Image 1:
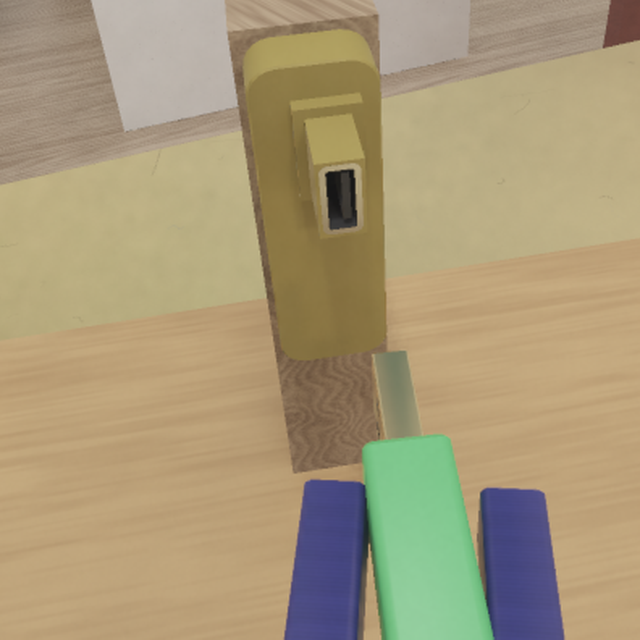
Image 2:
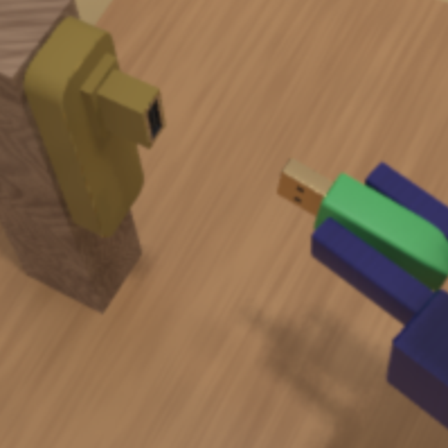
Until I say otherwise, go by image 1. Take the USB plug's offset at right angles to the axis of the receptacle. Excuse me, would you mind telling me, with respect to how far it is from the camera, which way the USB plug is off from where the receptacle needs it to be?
Too far from the camera

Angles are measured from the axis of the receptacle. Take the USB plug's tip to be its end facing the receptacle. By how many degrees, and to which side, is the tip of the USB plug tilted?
4° to the right

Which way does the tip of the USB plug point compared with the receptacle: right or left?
Right

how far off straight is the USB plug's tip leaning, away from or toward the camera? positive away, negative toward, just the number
-7°

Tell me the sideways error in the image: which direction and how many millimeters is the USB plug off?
Right, 1 mm

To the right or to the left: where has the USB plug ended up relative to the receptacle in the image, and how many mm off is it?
To the right, 1 mm

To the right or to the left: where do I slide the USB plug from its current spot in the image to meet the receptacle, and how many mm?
To the left, 1 mm
